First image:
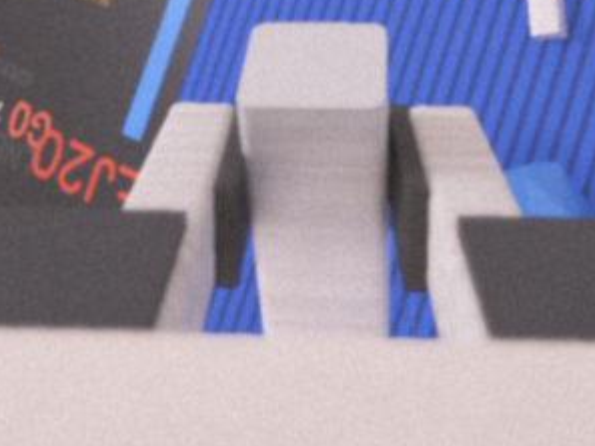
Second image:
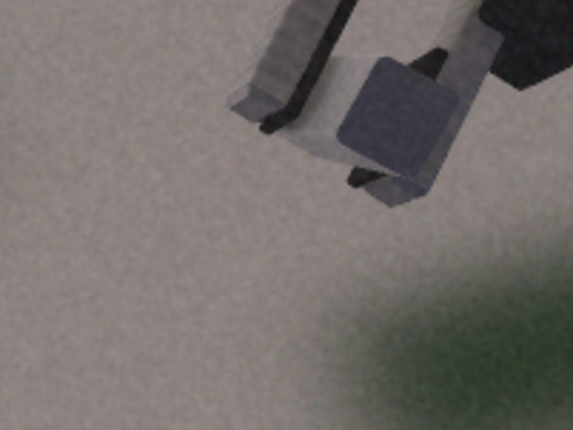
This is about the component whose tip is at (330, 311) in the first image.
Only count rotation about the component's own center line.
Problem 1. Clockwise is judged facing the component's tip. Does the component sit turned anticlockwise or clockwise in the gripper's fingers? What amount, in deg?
Anticlockwise, 4°
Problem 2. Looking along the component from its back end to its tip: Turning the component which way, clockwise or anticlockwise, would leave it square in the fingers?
Anticlockwise
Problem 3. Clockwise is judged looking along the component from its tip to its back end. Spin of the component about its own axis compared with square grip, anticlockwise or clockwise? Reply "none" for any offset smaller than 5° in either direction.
none
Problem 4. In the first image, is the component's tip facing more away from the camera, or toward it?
Away
